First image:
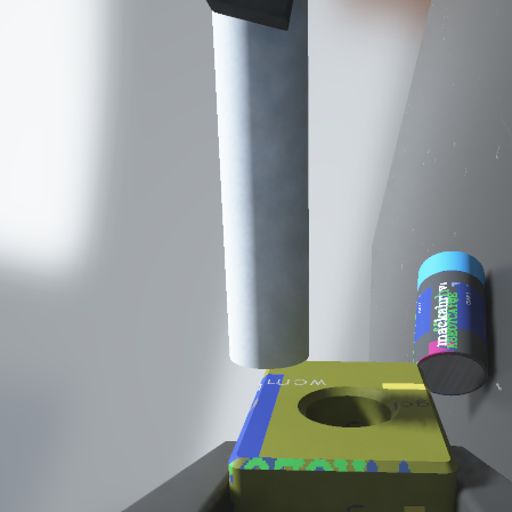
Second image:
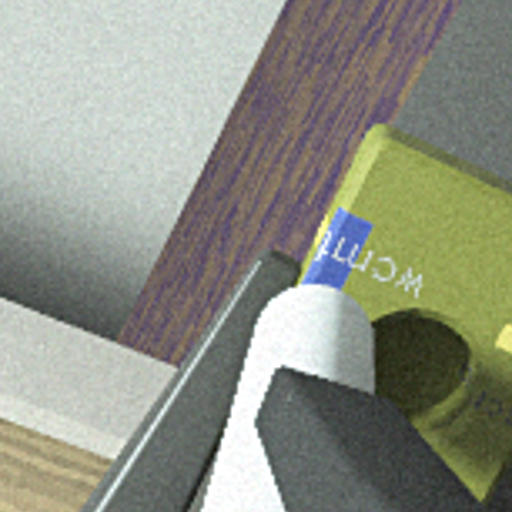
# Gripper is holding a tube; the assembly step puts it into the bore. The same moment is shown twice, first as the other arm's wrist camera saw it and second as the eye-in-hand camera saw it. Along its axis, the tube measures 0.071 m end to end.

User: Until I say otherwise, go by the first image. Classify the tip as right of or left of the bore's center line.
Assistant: left
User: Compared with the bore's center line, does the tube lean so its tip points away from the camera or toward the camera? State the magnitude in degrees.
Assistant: away, 1°
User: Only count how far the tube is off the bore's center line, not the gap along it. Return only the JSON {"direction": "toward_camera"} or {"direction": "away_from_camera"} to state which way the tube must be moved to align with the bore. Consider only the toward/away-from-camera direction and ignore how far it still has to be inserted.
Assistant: {"direction": "toward_camera"}
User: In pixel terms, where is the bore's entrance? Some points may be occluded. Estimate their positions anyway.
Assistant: [348, 405]
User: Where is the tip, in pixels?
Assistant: [269, 354]
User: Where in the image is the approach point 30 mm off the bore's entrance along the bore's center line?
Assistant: [351, 223]
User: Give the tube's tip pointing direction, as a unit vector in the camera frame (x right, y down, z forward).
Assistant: [-0.01, 0.95, 0.32]
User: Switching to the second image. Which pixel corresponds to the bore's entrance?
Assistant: [414, 379]
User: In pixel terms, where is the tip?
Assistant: [314, 342]
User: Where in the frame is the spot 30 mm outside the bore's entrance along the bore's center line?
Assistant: [427, 472]
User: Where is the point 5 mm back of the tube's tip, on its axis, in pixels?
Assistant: [312, 355]
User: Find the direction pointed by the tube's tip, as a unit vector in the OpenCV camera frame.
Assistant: [0.14, -0.31, 0.94]
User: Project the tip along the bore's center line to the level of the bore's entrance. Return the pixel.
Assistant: [316, 323]
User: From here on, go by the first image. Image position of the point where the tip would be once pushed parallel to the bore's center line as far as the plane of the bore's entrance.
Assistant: [271, 401]
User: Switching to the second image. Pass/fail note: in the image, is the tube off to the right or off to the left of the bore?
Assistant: Off to the left
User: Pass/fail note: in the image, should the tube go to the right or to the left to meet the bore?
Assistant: To the right
